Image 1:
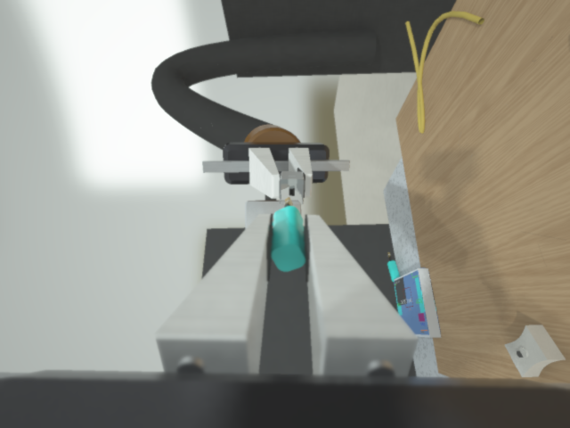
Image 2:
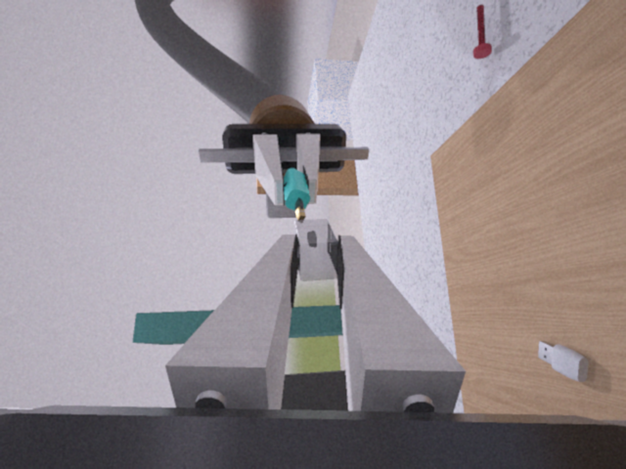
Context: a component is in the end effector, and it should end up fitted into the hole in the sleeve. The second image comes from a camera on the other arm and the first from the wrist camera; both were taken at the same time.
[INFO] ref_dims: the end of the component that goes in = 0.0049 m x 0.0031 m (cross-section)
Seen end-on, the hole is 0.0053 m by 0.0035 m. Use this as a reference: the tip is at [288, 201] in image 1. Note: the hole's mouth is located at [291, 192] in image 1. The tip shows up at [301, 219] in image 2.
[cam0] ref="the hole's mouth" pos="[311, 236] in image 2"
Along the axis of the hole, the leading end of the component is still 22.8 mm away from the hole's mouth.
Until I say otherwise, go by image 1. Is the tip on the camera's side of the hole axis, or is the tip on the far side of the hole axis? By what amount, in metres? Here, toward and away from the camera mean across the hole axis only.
0.0012 m to the camera's side

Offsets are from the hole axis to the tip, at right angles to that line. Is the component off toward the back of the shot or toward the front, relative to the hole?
Toward the front

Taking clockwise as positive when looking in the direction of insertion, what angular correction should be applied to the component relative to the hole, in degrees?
25°

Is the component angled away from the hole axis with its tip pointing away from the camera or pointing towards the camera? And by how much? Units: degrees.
8° towards

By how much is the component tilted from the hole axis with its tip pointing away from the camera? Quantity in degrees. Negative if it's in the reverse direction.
-8
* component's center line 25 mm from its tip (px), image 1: [288, 223]
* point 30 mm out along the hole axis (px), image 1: [291, 207]
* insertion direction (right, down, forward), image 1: [0.01, -0.35, 0.94]
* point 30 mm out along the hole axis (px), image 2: [303, 211]
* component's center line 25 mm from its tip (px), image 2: [297, 197]
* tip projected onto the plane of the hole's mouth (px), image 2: [307, 238]
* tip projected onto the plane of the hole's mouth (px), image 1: [289, 190]

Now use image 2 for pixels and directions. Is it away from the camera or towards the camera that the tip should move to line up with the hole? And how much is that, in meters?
0.0007 m towards
